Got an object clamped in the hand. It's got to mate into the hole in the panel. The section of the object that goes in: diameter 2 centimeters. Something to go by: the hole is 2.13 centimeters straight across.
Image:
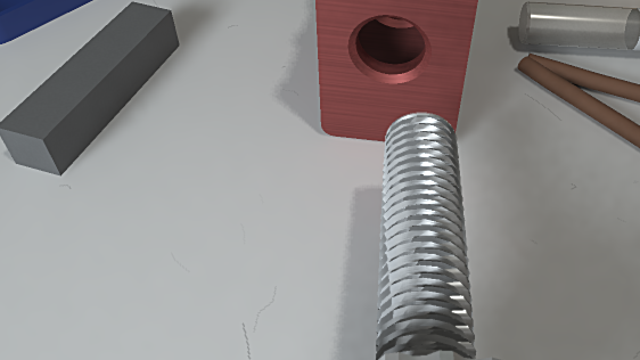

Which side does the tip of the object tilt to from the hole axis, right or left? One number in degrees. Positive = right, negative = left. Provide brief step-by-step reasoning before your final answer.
Tip at x=420, y=139
50 mm back along its center line: x=424, y=289
If it were straight, that would be at x=404, y=300
The difference has a component of 17.6 px right
At about 4.65 px/mm, that's 17.6 / 4.65 = 3.8 mm
Its back end leans asin(3.8 / 50) = 4° that way, so its tip points left
=> -4
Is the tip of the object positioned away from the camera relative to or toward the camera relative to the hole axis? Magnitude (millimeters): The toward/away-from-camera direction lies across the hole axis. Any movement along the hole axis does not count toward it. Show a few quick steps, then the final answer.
Tip at x=420, y=139, hole at x=389, y=50
Gap along the axis ≈ 30.8 mm
Pushed straight in, it lands at x=427, y=68
Its miss has a component of 12.3 px away from the camera
Scale that way ≈ 2.64 px/mm
Offset = 12.3 / 2.64 = 4.7 mm
=> Away, 4.7 mm
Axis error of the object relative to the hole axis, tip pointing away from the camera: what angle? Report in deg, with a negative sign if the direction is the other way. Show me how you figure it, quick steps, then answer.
If it were straight, the object would be seen about 45° from end-on
It's seen about 40° from end-on
Its back end leans 45 - 40 = 5° toward the camera, so its tip points away from the camera
=> +5
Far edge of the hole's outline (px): x=386, y=78
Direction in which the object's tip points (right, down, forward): [0.00, -0.66, 0.75]
